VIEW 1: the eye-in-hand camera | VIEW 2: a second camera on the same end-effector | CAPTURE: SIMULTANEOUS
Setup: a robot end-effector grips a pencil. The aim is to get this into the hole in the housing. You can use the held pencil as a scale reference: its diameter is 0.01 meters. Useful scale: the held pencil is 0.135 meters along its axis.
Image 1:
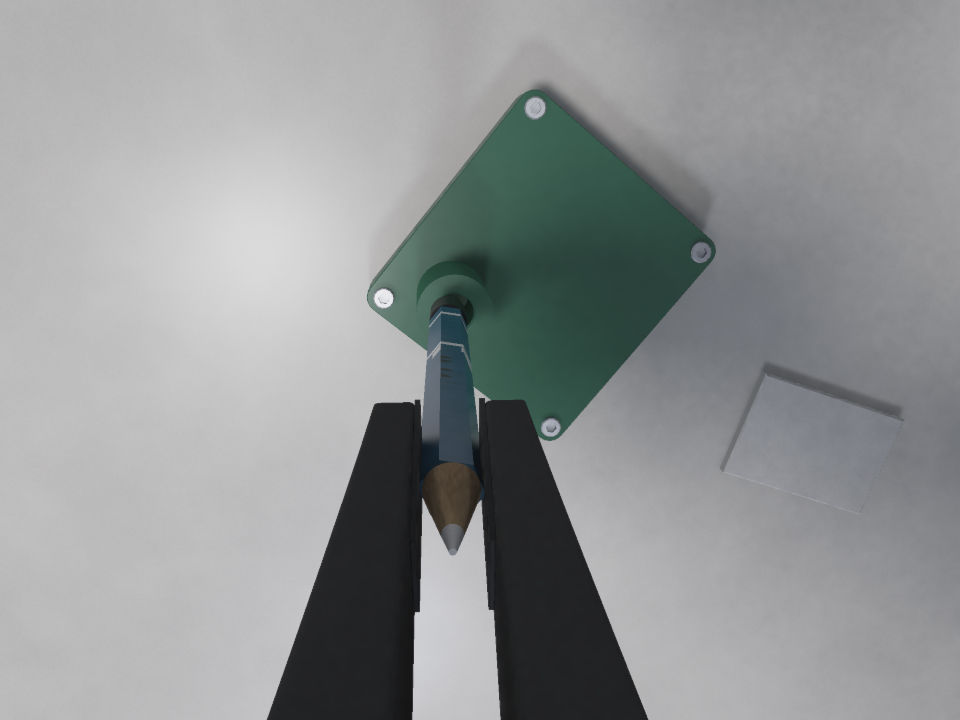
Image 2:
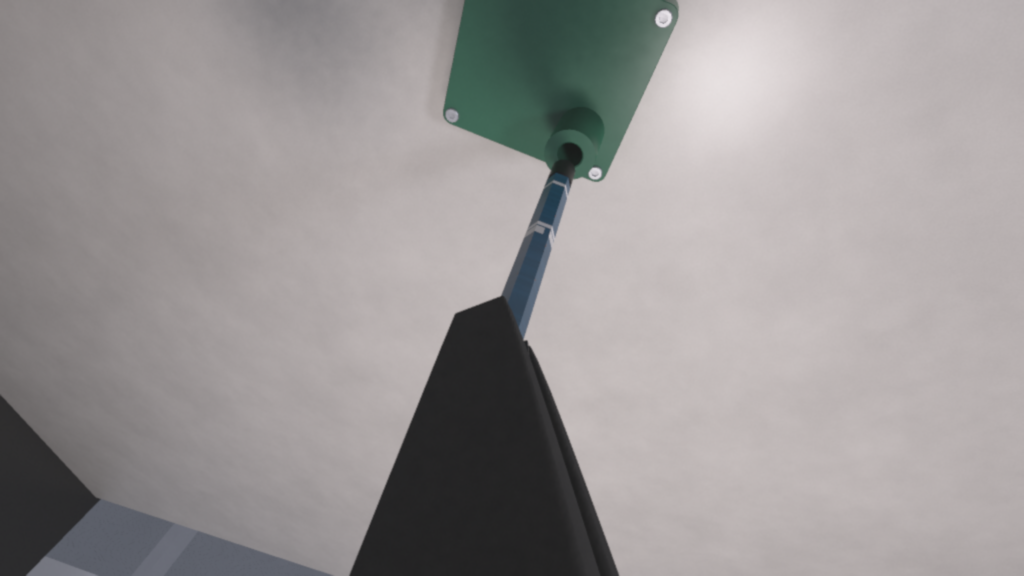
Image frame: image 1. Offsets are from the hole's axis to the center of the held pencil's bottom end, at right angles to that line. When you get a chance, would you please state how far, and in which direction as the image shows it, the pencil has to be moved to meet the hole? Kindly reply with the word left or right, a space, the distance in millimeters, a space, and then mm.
right 2.3 mm
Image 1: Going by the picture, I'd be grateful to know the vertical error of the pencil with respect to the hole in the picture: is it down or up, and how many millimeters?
Up, 1.8 mm
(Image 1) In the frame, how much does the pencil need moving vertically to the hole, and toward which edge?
1.8 mm, toward the bottom edge
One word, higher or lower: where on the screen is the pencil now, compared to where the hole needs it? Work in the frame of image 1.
higher
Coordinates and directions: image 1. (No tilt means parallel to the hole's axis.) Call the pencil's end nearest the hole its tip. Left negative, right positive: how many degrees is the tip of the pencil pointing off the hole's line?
2°
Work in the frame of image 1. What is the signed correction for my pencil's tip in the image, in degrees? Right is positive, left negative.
-2°
